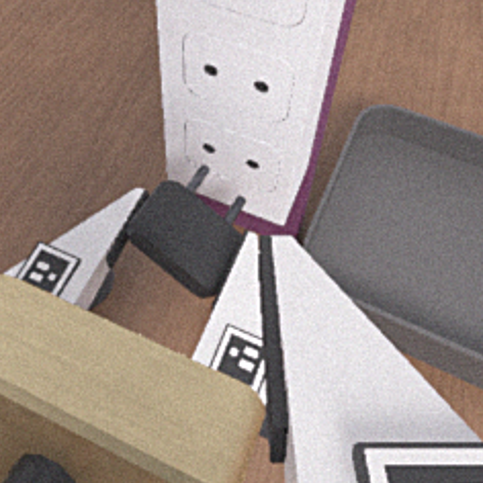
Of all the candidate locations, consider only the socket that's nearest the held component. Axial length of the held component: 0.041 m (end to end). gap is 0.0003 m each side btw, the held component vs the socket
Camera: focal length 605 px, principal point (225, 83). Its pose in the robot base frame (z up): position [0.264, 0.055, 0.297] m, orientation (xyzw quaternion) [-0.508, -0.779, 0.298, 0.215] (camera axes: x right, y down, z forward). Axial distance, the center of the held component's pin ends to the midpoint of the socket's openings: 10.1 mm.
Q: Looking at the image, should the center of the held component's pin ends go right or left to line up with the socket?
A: Left
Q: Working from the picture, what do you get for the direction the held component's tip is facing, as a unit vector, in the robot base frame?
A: [-0.99, 0.10, 0.00]
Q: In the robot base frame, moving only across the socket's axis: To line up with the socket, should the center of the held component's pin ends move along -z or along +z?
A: +z
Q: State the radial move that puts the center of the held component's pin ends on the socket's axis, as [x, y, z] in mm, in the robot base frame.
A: [0.0, -1.6, 4.1]
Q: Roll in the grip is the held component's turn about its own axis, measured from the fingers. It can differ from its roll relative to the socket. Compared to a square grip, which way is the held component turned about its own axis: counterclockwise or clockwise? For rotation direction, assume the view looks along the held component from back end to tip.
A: Clockwise
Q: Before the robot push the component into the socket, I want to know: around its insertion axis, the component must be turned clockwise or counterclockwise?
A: Counterclockwise
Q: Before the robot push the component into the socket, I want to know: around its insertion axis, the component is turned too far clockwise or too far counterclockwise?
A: Too far clockwise
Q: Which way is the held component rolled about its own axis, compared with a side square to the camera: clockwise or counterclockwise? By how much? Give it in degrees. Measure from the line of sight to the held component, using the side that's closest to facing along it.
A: Clockwise, 12°
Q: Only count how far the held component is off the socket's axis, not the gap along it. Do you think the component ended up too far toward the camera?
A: No
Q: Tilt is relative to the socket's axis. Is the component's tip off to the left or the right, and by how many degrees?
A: The right, 6°
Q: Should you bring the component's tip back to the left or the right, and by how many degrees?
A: The left, 6°
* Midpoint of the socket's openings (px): (230, 156)
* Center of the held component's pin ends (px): (224, 182)
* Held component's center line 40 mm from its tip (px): (169, 264)
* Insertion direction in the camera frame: [0.39, -0.66, 0.64]
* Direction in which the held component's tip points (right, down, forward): [0.48, -0.63, 0.61]
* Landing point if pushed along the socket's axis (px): (234, 163)
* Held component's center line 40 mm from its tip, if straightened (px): (179, 269)
